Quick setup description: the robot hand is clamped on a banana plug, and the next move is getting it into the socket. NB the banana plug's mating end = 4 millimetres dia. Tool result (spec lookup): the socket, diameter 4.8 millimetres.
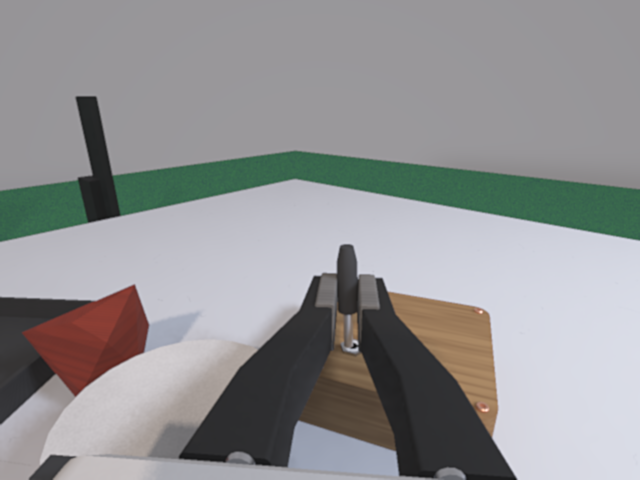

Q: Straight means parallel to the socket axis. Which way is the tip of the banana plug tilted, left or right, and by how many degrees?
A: Right, 2 degrees
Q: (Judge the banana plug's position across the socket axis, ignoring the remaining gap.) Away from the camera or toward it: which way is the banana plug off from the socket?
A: toward
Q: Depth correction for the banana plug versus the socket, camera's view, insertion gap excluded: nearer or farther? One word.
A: farther
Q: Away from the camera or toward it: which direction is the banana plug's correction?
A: Away from the camera.
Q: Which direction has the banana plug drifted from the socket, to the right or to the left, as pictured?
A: It has drifted to the left.
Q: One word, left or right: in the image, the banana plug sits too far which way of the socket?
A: left
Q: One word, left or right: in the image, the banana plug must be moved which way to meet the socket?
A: right
